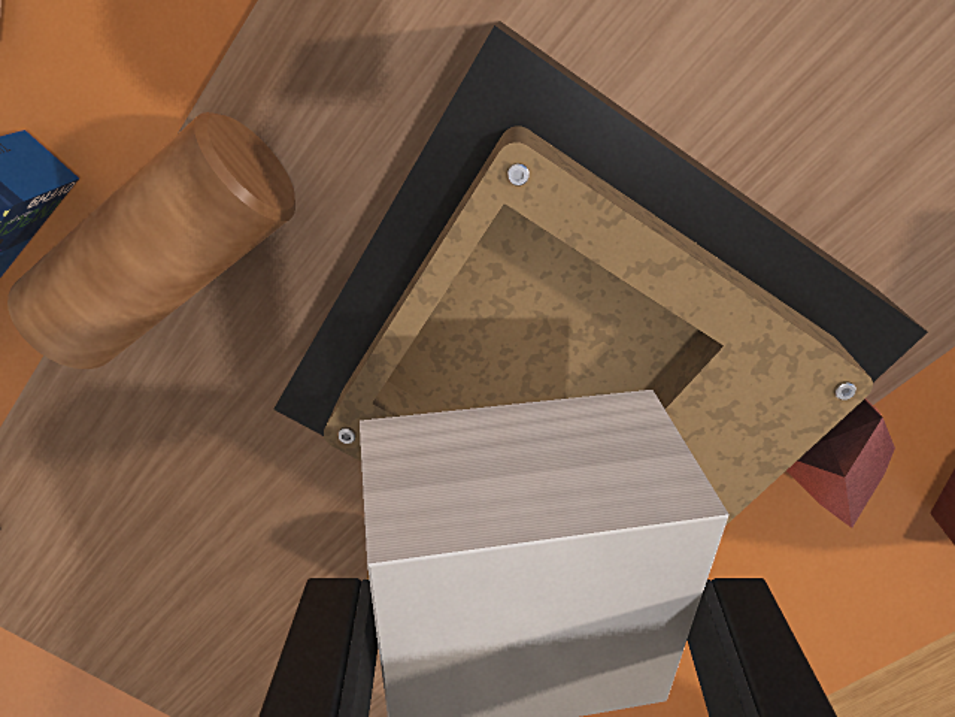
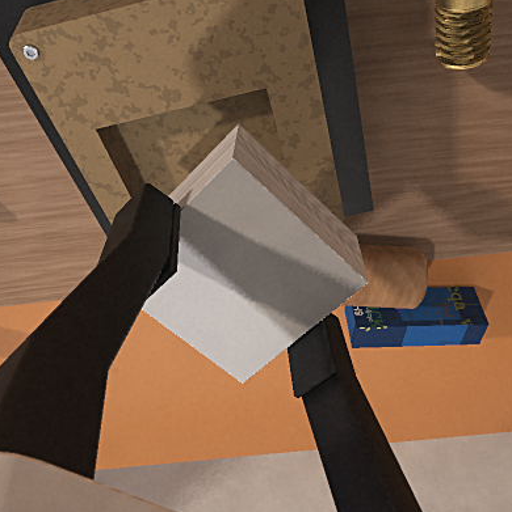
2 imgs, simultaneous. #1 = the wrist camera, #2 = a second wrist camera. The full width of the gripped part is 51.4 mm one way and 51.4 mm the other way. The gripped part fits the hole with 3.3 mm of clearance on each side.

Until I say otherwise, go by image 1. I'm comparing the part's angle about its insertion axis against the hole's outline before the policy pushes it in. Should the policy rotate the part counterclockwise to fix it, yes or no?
No.
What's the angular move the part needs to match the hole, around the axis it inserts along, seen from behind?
32 degrees clockwise
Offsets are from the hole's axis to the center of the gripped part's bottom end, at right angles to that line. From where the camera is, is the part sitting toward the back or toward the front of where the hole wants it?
back
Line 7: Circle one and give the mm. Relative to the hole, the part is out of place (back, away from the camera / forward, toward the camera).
Back, away from the camera, 10 mm
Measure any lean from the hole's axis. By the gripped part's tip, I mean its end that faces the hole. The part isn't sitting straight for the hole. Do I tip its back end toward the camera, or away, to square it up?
Toward
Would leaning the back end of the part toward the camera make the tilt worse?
No
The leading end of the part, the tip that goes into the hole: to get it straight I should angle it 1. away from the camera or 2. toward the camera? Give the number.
1
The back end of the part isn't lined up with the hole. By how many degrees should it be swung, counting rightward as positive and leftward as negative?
-14°
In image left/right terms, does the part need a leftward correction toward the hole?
No
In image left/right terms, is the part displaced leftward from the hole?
Yes
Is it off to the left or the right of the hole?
left
